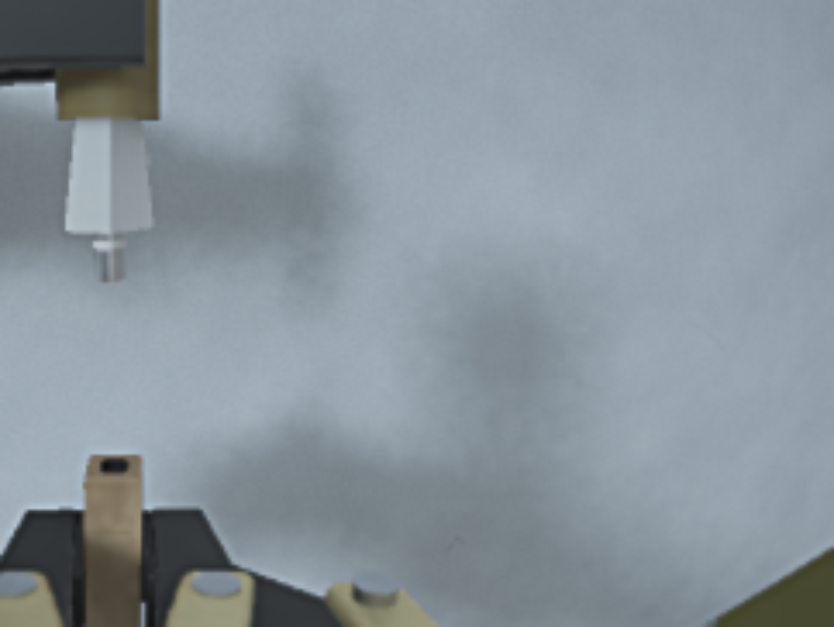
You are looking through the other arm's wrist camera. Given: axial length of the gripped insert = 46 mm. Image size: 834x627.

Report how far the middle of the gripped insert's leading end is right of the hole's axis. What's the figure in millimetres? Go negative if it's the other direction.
-0.3

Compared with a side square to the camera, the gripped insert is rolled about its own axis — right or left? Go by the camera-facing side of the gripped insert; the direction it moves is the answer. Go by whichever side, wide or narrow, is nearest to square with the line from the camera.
Left

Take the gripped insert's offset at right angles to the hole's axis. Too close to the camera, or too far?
Too close.

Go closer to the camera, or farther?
Farther.

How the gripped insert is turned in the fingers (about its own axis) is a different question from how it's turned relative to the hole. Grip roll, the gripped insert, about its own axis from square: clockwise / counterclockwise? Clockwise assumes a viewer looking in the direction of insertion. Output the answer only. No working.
Clockwise

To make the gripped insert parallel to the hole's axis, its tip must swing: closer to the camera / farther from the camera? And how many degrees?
0°

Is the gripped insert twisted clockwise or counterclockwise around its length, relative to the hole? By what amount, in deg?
Unclear from this view: somewhere between 65° clockwise and 26° clockwise. I'd look again from closer, or from another side.

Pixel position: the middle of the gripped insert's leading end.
[110, 279]

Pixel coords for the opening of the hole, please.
[114, 465]

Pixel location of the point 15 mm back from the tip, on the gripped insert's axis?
[109, 129]

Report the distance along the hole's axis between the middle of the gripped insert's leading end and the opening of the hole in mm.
21.2 mm

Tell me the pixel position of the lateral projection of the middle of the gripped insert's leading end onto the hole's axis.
[113, 274]

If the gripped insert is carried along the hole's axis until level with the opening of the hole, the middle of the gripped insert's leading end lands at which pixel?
[111, 477]

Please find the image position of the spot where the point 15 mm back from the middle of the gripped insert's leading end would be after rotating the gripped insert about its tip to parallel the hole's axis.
[109, 129]

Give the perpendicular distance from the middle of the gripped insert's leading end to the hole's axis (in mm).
3.6 mm

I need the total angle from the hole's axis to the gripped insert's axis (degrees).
0°
